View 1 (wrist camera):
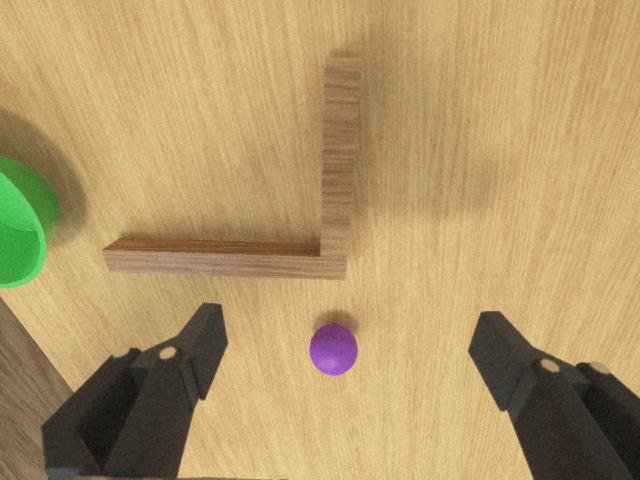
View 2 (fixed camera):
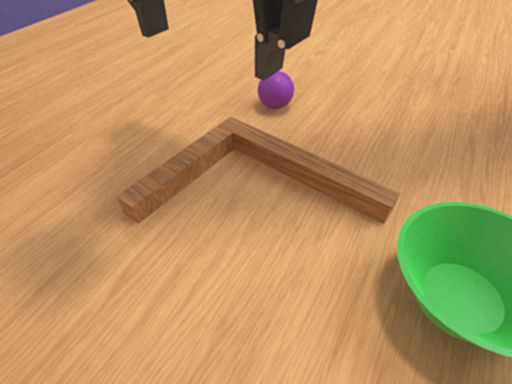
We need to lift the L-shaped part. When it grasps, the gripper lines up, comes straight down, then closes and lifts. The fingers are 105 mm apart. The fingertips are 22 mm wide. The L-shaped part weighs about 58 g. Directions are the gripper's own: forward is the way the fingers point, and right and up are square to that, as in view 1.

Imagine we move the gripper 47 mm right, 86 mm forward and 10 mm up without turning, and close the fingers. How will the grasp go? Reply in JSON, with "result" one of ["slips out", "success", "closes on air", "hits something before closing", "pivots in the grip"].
{"result": "hits something before closing"}

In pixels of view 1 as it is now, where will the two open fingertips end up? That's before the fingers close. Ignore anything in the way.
[333, 224] and [491, 227]

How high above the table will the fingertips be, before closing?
7 mm

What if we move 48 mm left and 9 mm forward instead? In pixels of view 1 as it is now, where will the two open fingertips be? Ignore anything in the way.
[128, 306] and [356, 312]

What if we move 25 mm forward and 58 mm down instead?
[252, 367] and [430, 373]

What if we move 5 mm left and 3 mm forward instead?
[216, 319] and [459, 326]

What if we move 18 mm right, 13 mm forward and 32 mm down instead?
[276, 354] and [482, 360]
